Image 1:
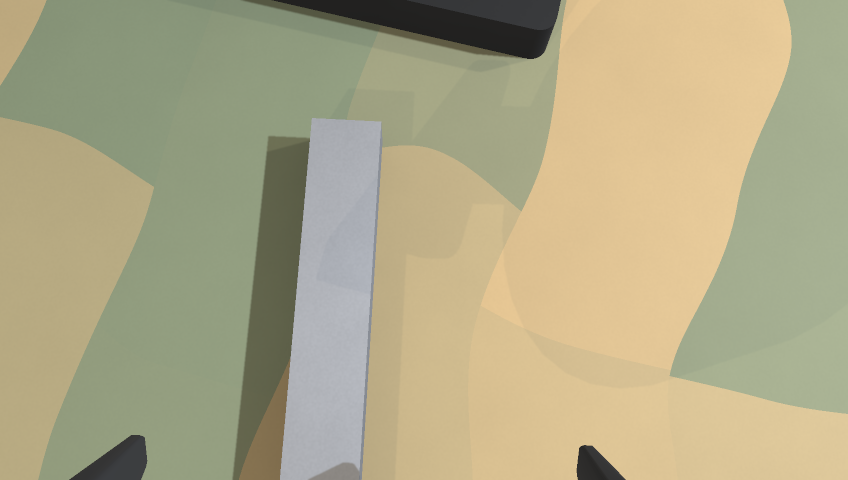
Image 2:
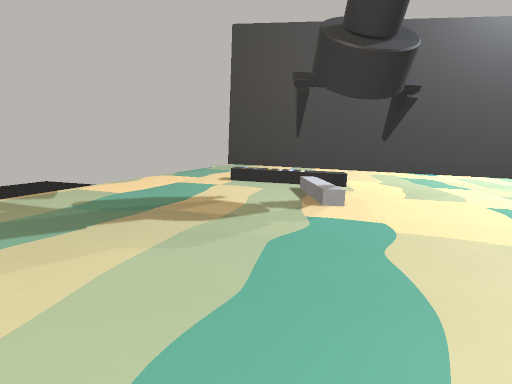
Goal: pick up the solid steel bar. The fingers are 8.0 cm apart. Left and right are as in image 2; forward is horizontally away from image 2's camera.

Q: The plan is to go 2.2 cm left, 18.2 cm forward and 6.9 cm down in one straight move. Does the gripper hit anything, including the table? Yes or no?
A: Yes
